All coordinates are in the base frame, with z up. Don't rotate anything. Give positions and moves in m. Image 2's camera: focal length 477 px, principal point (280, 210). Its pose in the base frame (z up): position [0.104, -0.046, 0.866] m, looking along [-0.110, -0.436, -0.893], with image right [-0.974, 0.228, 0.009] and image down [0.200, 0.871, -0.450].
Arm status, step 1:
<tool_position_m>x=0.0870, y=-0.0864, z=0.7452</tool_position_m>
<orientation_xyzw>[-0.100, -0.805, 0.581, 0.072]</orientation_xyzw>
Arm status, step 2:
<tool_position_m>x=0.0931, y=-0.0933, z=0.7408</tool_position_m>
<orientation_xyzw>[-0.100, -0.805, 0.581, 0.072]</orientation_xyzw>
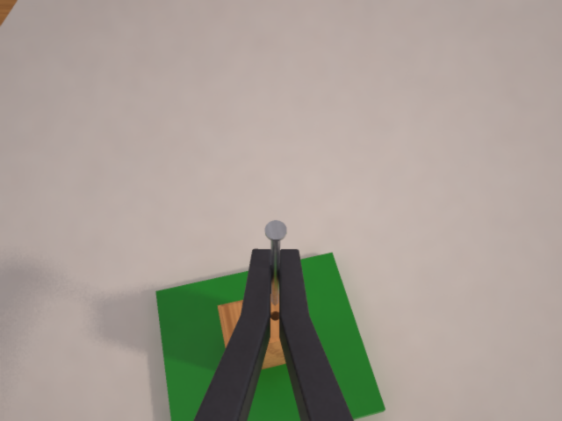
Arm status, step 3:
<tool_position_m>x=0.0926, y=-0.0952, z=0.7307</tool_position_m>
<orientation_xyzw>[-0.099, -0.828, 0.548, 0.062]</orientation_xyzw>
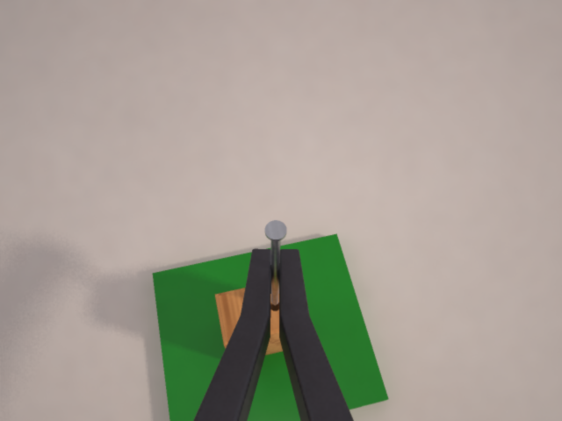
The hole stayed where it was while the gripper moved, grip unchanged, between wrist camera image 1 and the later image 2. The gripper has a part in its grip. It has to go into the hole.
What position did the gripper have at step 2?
x=0.0931, y=-0.0933, z=0.7408

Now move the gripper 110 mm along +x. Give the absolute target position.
x=0.2026, y=-0.0952, z=0.7307
